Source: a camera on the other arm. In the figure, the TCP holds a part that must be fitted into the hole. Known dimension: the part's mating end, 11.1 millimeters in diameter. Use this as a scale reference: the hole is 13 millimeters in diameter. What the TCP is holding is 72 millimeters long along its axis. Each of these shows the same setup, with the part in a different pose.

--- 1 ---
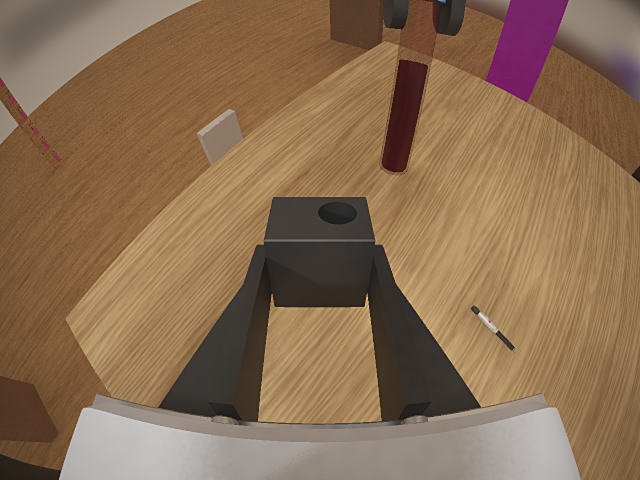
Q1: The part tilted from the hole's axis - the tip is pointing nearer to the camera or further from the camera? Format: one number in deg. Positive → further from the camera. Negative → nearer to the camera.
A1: 0

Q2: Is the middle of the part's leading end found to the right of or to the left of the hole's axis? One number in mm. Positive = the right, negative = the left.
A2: 17.9

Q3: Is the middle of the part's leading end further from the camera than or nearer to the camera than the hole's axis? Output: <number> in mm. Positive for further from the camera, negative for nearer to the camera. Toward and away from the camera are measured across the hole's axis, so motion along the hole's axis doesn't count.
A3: 20.0

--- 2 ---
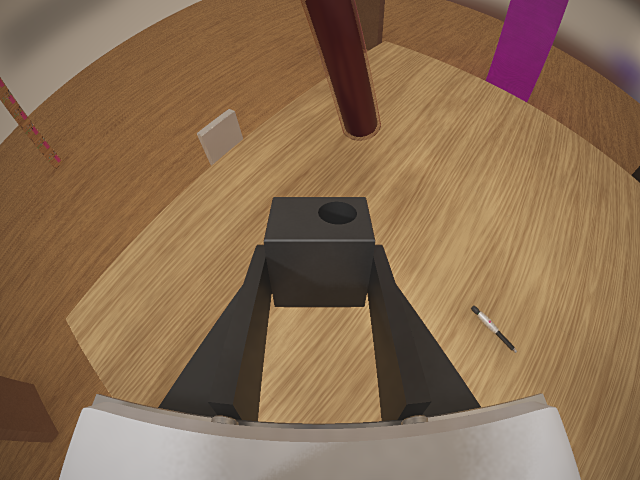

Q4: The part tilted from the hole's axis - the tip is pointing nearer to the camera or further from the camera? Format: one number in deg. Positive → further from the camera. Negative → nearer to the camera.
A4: 21

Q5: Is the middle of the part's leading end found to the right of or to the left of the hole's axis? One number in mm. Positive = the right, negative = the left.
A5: 6.1

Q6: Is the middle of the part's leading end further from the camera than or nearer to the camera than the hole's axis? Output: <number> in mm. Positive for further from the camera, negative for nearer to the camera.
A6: 0.7
